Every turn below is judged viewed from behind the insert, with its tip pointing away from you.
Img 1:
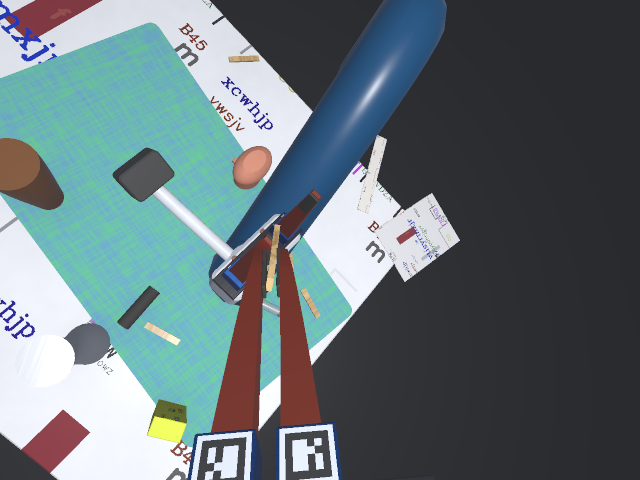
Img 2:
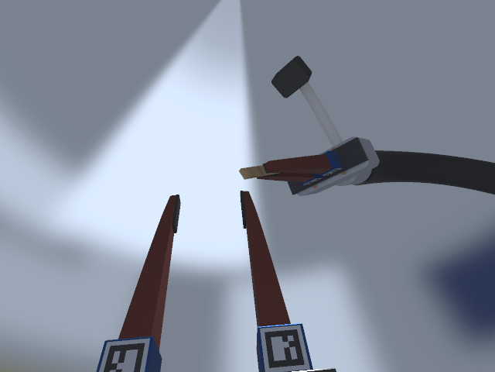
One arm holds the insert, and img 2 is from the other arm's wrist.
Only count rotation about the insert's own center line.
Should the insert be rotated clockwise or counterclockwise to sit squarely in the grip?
counterclockwise

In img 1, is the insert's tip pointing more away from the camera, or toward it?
away

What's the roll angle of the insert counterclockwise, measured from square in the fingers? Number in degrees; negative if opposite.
-13
